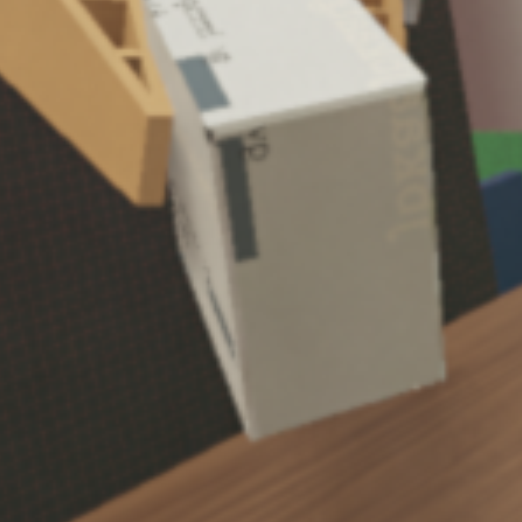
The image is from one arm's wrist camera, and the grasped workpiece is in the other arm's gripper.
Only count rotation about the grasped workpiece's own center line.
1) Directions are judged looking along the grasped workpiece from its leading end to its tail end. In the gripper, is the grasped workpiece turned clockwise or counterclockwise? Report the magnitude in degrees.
counterclockwise, 13.8°
